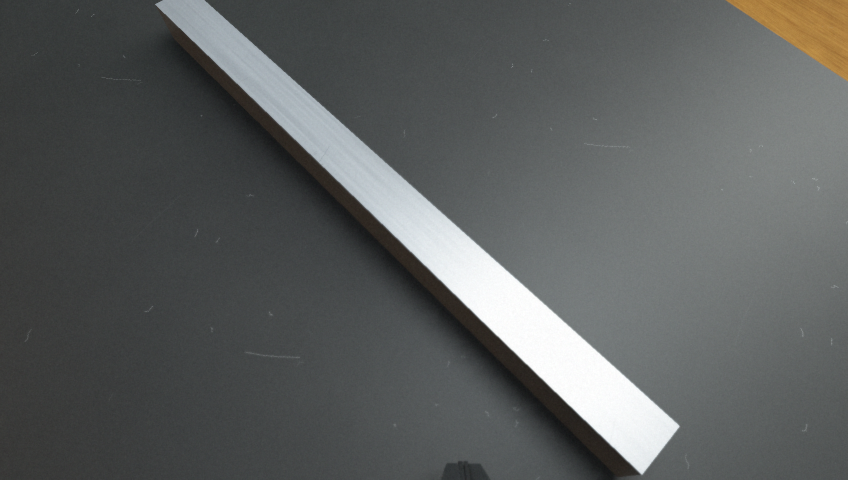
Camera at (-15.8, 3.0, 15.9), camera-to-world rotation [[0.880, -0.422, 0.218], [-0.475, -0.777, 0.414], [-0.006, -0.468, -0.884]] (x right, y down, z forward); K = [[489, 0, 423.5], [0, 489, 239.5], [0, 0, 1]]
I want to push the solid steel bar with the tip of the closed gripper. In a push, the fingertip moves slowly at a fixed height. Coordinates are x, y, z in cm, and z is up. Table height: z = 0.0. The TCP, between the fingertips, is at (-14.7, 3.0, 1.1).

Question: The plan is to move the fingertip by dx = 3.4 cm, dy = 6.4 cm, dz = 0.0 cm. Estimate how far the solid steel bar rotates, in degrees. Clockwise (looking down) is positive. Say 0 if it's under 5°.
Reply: -9

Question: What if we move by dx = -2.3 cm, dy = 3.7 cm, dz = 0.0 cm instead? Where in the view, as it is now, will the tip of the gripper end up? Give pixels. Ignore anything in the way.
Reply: (332, 393)
